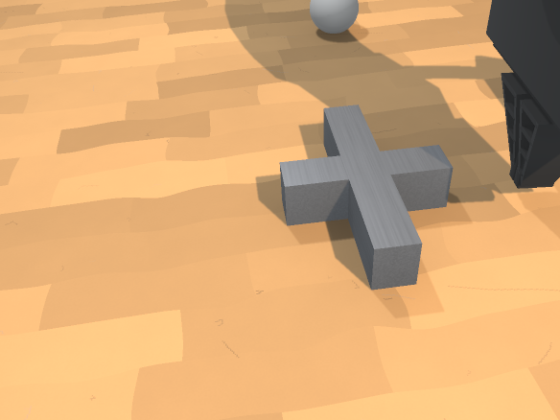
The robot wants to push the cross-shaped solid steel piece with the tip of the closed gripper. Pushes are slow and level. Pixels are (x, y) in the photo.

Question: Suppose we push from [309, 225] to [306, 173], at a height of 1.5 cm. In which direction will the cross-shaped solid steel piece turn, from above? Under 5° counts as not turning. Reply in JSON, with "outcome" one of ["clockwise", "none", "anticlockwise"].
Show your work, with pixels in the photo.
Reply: In the photo, it goes mostly up.
The center of mass is at [363, 184]. Projected to the push's height, it's at [364, 180].
The push's line passes left of the center of mass.
Pushing up, left of the center of mass, turns it clockwise.
Answer: {"outcome": "clockwise"}
